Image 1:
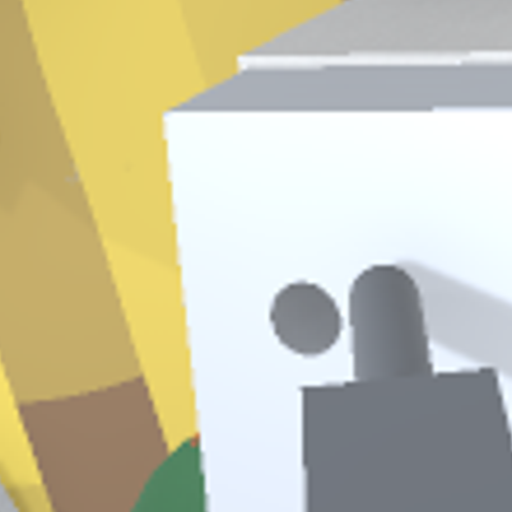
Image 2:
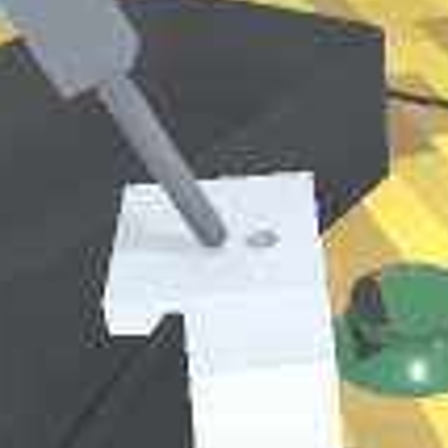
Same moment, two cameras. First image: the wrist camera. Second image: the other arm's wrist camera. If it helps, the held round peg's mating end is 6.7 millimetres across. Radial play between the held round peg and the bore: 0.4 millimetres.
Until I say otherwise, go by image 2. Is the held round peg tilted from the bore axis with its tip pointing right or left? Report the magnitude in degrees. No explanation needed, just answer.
22.8 deg right
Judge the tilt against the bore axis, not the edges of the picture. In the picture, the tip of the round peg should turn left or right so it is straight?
left
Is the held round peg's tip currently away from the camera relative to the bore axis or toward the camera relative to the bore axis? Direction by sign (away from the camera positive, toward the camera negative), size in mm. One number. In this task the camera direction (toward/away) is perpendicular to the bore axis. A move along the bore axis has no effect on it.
-3
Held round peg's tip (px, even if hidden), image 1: [382, 289]
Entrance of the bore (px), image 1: [305, 319]
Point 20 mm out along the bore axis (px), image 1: [221, 384]
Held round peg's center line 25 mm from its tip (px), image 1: [394, 378]
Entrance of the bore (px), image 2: [261, 239]
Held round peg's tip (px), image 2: [219, 244]
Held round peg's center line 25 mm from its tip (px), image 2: [158, 152]
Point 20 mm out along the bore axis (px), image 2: [252, 160]
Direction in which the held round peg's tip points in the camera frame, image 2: [0.39, 0.75, 0.53]
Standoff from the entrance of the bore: 2 mm
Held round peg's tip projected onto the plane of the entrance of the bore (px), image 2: [220, 251]
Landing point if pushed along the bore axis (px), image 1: [389, 284]
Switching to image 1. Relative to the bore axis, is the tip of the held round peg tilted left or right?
Left
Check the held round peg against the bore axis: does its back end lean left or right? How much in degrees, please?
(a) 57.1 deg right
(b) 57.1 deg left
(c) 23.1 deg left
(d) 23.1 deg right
d
